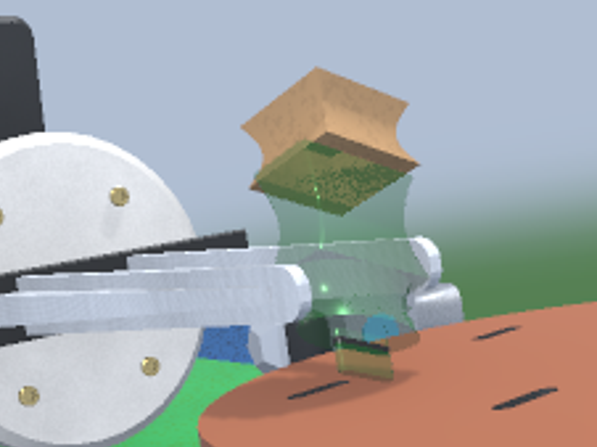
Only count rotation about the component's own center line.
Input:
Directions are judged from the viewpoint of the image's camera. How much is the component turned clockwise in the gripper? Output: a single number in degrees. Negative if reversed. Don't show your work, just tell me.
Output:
13.5
